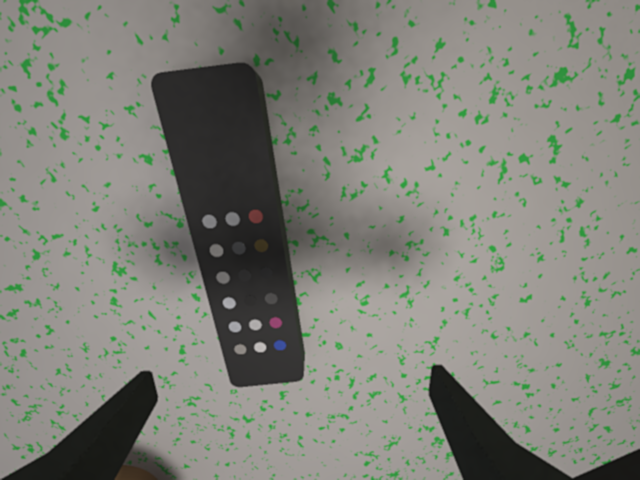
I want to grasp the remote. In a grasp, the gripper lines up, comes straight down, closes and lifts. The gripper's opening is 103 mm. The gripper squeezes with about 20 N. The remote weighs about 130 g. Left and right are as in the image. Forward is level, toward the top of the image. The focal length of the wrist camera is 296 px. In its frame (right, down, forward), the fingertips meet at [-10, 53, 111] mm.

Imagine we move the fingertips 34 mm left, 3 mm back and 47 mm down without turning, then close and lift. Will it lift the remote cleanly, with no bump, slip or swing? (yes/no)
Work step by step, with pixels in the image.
Open fingertips: [137, 319] and [332, 315]
Their height above the table: 31 mm
Way in: clear.
Between the pads: nothing. They close 12 mm short of it.
Answer: no
